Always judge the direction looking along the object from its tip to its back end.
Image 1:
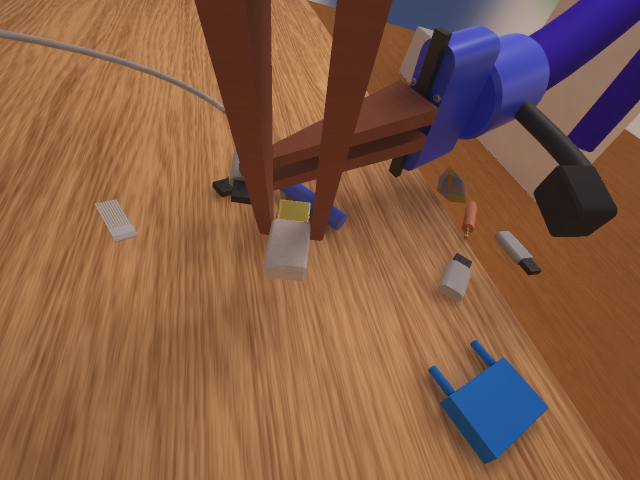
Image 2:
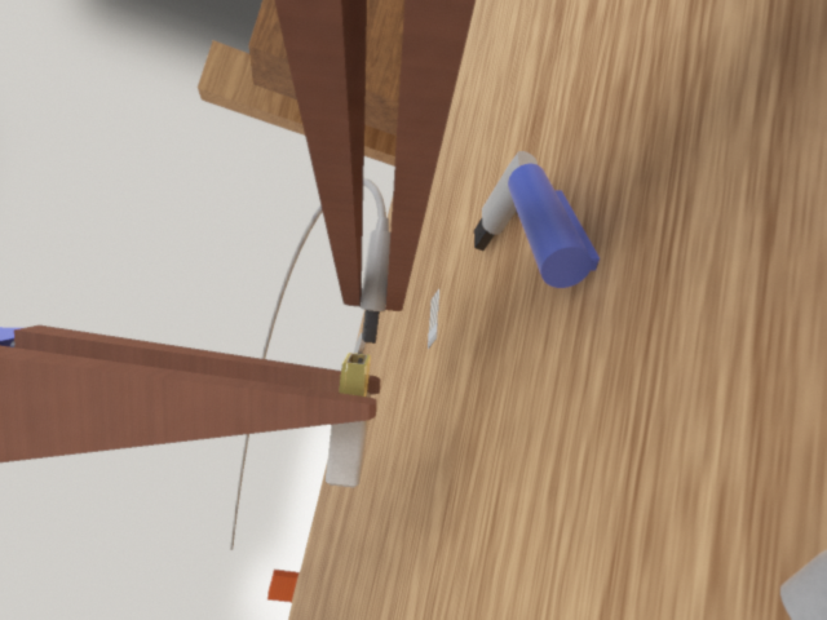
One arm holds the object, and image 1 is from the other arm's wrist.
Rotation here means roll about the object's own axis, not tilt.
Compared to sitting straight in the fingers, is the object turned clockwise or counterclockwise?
clockwise
